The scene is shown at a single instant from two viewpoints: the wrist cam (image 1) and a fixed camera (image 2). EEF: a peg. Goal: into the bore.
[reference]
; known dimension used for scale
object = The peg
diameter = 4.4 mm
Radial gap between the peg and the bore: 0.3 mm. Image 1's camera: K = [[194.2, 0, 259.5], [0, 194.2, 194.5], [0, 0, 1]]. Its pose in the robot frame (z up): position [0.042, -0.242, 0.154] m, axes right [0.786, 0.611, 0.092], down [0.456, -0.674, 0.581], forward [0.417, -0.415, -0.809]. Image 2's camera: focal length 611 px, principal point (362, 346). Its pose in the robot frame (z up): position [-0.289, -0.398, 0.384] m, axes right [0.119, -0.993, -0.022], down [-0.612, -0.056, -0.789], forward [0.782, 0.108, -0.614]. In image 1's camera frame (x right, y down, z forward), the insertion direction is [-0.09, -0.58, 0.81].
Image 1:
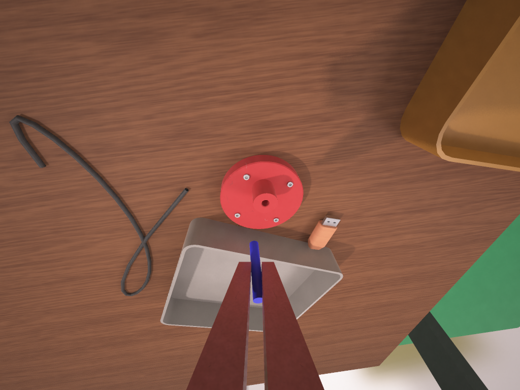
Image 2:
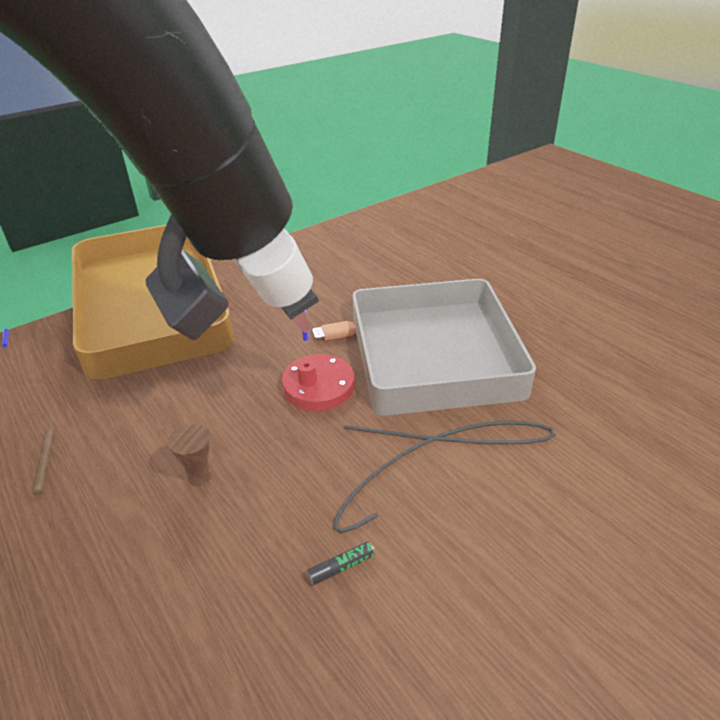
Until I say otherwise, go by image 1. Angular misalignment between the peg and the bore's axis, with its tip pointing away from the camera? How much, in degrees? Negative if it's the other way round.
0

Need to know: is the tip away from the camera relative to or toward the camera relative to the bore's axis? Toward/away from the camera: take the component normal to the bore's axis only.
toward

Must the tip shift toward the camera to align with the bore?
no

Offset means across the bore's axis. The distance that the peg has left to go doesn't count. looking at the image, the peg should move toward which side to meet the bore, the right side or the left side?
the right side
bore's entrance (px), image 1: (265, 203)
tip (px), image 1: (253, 243)
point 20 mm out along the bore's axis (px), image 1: (269, 225)
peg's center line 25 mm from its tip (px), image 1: (258, 293)
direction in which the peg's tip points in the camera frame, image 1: [-0.09, -0.58, 0.81]
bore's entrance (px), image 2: (306, 365)
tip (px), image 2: (305, 339)
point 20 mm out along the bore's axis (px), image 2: (304, 346)
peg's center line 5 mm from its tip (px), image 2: (305, 334)
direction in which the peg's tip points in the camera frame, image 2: [0.02, 0.79, 0.61]
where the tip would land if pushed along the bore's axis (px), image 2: (308, 372)
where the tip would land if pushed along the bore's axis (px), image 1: (250, 201)

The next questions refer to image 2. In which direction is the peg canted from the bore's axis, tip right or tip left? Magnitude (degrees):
Hard to tell from this view: somewhere between 5 deg left and 26 deg right. A closer look or another angle would help.
